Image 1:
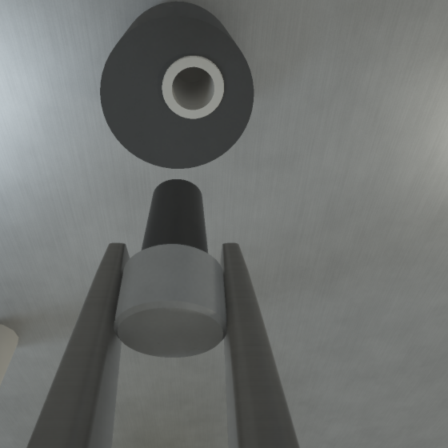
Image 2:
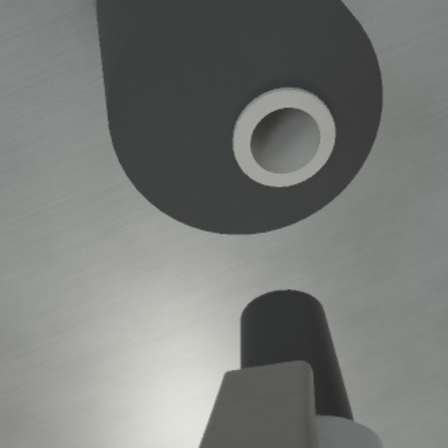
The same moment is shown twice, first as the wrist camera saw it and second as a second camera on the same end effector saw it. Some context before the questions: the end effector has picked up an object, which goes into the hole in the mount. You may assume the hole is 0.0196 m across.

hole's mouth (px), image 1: [193, 89]
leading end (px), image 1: [177, 198]
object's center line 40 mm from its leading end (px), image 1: [171, 308]
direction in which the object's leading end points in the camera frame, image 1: [0.00, -0.68, 0.73]
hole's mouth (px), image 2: [285, 142]
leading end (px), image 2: [282, 320]
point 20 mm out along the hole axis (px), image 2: [305, 183]
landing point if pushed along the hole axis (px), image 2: [222, 140]
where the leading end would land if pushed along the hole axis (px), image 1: [178, 121]

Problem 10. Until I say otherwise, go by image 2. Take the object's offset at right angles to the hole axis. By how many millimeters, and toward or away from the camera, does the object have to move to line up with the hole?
7 mm away from the camera.

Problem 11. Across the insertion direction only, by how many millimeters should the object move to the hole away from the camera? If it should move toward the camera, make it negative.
+7 mm

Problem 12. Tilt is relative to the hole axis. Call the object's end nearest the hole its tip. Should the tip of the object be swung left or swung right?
It should be swung left.

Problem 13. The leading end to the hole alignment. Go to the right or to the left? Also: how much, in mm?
right, 16 mm

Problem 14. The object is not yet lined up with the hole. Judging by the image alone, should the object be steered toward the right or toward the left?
Toward the right
